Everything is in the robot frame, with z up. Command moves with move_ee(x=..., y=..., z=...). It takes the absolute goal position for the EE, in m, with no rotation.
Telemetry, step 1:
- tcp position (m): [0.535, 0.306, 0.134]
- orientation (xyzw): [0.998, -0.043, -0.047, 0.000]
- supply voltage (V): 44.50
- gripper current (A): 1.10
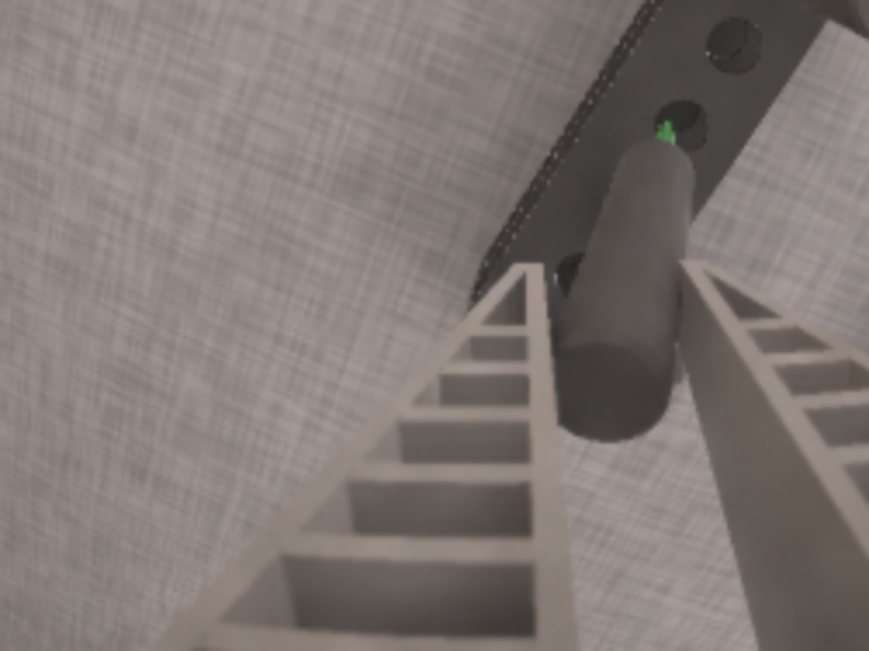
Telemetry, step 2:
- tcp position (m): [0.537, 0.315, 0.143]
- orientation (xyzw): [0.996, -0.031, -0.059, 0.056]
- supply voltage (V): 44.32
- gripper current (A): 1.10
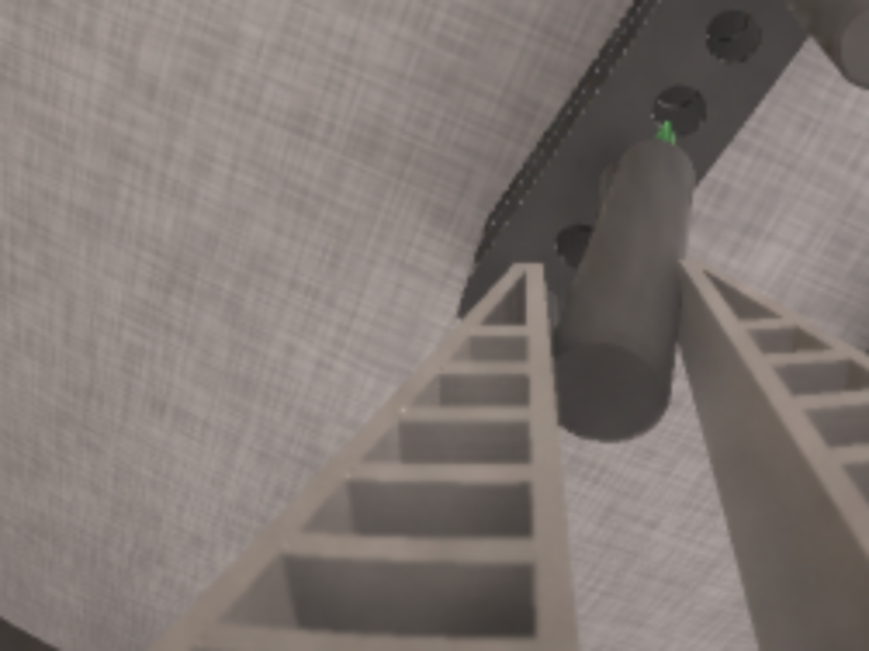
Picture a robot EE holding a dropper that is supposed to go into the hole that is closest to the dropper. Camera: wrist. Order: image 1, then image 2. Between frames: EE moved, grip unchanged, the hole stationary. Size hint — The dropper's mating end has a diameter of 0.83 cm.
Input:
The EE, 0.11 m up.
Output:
move_ee(x=0.537, y=0.315, z=0.253)

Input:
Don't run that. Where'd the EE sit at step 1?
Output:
[0.535, 0.306, 0.134]

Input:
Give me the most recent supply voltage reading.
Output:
44.32 V
